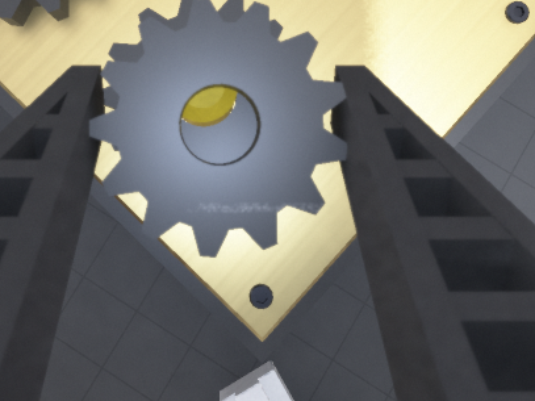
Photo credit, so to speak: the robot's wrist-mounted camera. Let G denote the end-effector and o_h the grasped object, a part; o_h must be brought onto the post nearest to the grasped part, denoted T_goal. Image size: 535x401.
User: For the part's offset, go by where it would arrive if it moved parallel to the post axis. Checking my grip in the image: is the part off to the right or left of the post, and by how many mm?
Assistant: Right, 2.5 mm
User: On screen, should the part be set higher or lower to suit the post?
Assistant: higher
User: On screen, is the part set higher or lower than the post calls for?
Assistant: lower
